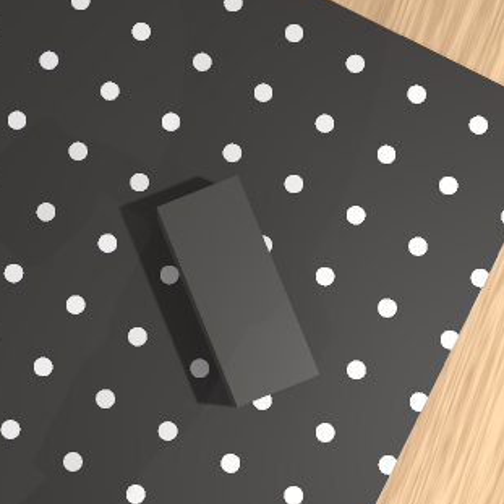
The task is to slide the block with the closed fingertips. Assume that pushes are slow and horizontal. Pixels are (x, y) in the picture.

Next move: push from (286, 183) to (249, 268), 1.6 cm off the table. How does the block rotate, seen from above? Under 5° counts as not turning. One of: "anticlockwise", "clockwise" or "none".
anticlockwise
